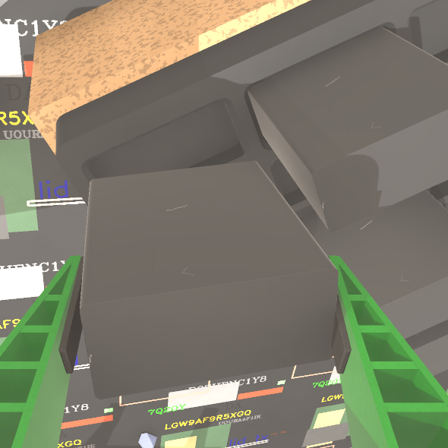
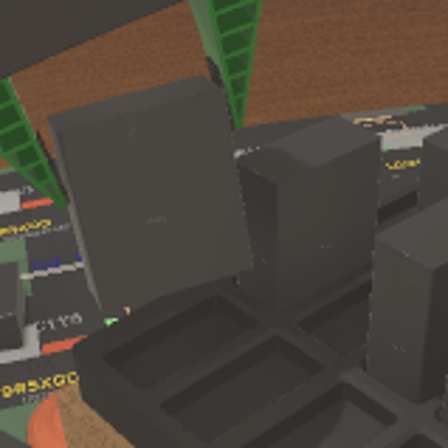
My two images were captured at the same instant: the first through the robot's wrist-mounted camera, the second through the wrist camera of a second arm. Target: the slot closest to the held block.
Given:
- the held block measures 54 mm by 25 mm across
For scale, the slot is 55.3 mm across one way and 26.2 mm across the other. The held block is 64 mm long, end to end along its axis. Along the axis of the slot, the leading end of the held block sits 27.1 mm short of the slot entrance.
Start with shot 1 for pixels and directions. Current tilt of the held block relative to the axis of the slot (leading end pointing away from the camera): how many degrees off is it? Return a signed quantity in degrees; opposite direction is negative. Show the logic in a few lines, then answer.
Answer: Leading end at (178, 204)
50 mm back along its center line: (204, 295)
If it were straight, that would be at (217, 322)
The difference has a component of 26.4 px toward the camera
At about 2.74 px/mm, that's 26.4 / 2.74 = 9.6 mm
Its rear end leans asin(9.6 / 50) = 11° that way, so its leading end points away from the camera
=> +11
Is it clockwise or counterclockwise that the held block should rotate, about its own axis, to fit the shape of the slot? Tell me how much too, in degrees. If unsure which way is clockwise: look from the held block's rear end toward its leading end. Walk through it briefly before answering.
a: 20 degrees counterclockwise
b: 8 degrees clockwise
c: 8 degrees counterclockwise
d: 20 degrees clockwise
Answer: Across its leading end, its midline runs from (94, 215) to (258, 194)
Matched to the slot, that would run from (103, 239) to (253, 170)
So it's rolled about 20° clockwise
=> a
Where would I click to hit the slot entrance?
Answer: (169, 161)
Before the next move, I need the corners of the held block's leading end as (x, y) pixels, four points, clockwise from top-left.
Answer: (89, 179), (257, 160), (258, 227), (99, 248)
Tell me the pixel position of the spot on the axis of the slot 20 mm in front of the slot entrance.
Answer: (180, 191)
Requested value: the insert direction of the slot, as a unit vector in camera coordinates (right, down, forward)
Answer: [-0.24, -0.53, 0.81]
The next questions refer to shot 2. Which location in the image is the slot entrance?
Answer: (181, 335)
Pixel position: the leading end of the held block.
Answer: (169, 276)
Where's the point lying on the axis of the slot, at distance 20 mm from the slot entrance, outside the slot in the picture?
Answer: (176, 291)
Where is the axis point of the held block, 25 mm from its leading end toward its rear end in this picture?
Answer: (156, 211)
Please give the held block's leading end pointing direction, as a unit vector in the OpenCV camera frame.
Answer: [0.11, 0.78, 0.61]
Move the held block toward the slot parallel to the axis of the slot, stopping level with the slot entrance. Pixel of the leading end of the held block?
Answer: (176, 337)
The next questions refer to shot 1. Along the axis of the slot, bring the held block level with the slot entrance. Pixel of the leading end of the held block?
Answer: (164, 162)
